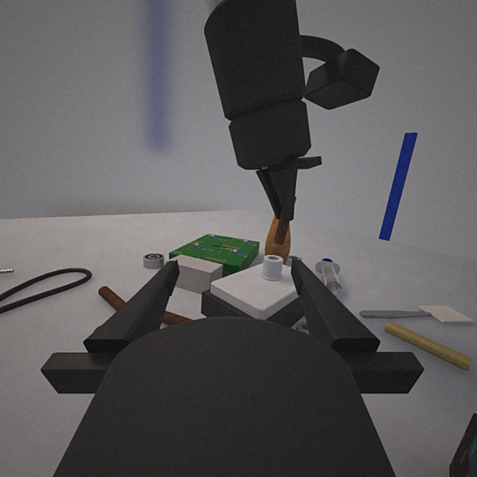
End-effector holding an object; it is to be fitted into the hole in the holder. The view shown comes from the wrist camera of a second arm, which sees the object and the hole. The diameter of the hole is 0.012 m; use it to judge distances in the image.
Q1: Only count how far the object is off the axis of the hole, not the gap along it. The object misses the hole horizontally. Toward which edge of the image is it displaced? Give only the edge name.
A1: right

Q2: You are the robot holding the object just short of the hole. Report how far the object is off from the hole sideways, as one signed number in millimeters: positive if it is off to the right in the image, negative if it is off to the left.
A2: +3 mm

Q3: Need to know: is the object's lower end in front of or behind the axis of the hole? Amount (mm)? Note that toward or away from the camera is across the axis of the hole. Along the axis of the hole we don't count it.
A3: Can't tell exactly from this view: somewhere between 0 mm and 14 mm behind. A closer look or another angle would help.

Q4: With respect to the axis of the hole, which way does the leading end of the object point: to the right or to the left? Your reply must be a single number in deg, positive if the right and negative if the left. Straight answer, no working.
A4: -7

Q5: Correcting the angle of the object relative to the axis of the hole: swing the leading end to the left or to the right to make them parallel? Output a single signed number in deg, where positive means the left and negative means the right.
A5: -7

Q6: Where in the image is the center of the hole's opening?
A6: (273, 258)

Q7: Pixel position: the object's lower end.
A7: (278, 243)

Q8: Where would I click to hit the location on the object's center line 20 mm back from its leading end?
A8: (283, 224)

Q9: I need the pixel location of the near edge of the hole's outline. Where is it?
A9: (273, 260)

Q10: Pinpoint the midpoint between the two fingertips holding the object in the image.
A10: (284, 219)

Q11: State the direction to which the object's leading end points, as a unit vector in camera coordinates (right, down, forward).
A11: [-0.21, 0.94, 0.27]

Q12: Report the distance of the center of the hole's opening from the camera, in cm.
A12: 23.9 cm

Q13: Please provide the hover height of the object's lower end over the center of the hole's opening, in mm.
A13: 16 mm

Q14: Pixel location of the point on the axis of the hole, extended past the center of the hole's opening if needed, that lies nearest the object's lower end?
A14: (275, 243)

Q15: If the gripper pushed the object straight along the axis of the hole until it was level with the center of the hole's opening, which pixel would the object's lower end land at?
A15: (276, 257)
